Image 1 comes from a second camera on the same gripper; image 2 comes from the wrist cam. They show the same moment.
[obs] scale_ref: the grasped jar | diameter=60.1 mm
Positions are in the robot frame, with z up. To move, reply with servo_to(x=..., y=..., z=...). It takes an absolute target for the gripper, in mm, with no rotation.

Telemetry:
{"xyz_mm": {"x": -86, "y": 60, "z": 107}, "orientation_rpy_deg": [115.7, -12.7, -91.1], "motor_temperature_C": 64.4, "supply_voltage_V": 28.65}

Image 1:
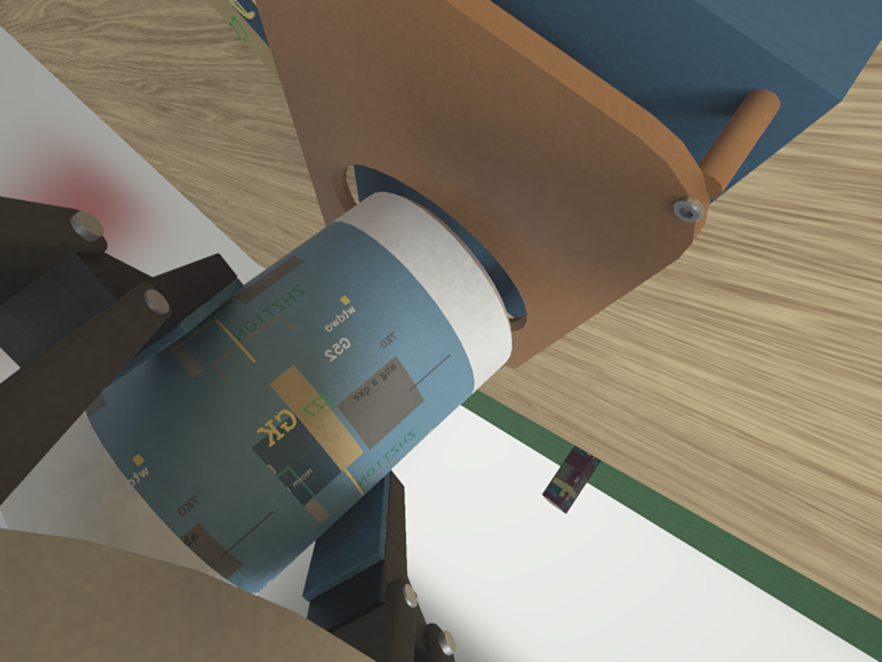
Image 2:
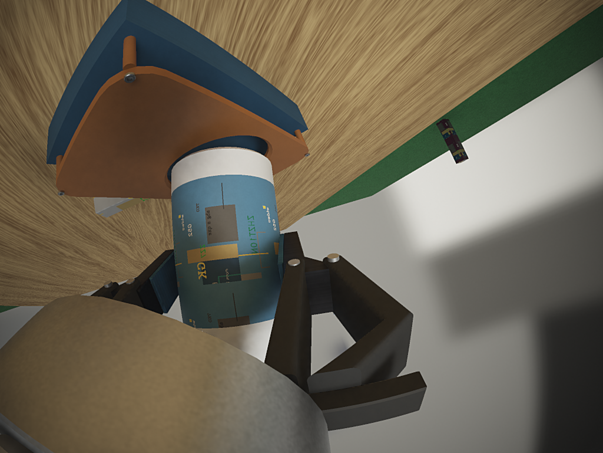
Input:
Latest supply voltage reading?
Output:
28.65 V

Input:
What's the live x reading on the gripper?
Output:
-86

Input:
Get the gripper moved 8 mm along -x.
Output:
servo_to(x=-94, y=60, z=107)
